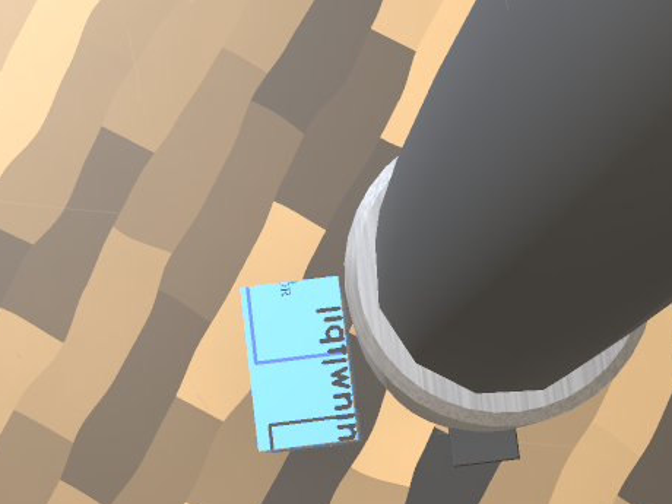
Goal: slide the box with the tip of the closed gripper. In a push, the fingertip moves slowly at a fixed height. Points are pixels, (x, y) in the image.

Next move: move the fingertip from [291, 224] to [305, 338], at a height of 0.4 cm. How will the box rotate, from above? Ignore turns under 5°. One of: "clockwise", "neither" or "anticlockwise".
neither
